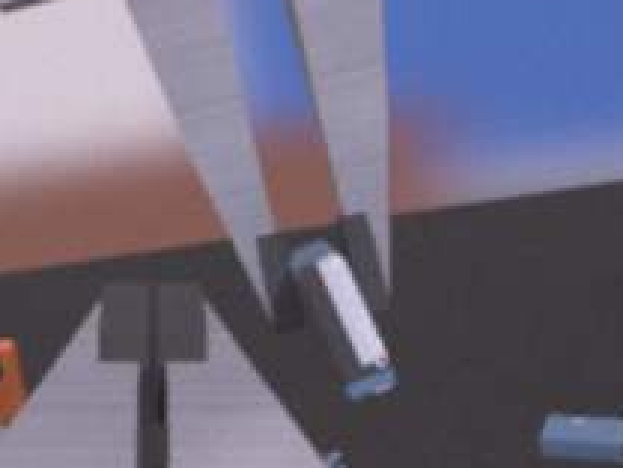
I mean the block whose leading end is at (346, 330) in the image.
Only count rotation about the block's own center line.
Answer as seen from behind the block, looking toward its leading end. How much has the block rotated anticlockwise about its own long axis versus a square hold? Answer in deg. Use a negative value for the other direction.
-10
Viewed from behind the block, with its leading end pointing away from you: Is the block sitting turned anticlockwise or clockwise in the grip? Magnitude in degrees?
10° clockwise
